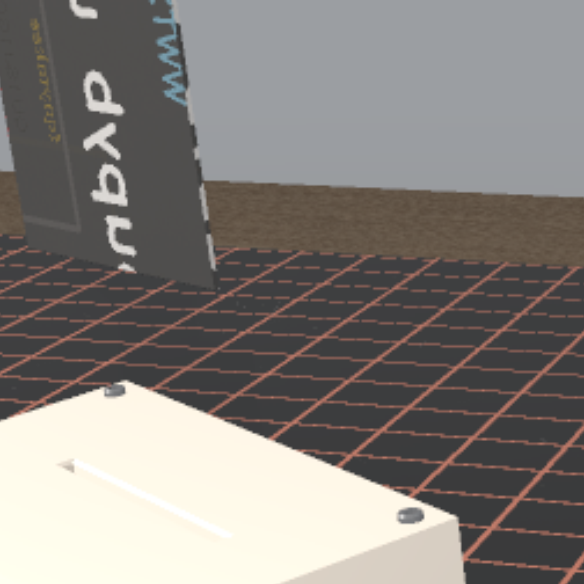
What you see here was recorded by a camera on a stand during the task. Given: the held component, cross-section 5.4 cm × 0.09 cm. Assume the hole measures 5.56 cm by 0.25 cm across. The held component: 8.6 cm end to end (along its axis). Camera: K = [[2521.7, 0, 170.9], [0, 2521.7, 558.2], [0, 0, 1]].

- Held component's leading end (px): (119, 268)
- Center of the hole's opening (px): (140, 497)
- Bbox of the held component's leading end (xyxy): [32, 248, 213, 289]
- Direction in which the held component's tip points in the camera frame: [0.15, 0.92, 0.37]
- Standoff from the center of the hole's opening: 42.2 mm
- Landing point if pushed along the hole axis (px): (156, 500)
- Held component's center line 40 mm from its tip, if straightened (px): (80, 31)
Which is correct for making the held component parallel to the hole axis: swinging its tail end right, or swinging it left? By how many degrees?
0°
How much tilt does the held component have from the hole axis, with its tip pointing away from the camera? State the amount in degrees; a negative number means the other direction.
0
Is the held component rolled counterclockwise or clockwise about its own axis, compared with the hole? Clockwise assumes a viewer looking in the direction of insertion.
Counterclockwise
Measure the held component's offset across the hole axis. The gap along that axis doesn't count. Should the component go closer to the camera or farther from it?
Farther
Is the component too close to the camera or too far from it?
Too close
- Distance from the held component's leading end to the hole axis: 3.9 mm
